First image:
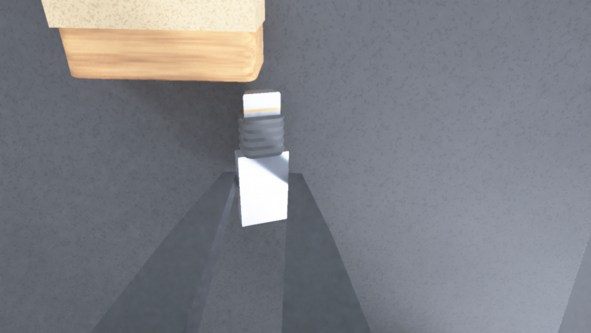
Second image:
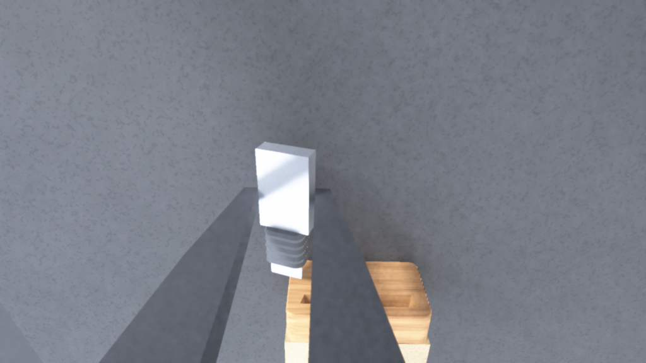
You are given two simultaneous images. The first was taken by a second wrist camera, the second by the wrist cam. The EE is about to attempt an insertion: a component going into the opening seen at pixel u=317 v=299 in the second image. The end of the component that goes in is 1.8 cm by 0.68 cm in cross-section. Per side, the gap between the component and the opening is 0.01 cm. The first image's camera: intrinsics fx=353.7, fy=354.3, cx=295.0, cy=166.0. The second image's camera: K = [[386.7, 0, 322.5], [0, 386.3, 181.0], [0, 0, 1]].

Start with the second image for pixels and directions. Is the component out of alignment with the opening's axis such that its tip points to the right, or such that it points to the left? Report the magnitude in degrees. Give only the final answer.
0°
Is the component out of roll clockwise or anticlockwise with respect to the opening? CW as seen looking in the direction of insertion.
Clockwise
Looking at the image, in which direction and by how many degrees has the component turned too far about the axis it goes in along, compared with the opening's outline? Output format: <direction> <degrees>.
clockwise 19
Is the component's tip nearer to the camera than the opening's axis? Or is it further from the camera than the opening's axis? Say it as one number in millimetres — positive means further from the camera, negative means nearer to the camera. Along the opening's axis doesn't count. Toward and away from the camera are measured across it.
11.0
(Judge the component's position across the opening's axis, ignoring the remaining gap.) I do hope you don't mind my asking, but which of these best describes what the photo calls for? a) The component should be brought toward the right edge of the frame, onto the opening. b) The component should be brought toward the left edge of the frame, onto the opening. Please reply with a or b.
a
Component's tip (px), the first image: x=260, y=91
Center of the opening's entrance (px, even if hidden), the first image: x=221, y=74
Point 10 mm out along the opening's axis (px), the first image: x=222, y=96
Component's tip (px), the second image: x=288, y=271
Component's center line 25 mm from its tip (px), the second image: x=287, y=235
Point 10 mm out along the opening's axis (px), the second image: x=317, y=285
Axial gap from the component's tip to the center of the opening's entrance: 10.1 mm
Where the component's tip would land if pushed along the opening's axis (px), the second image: x=289, y=285
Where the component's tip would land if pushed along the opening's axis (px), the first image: x=259, y=70
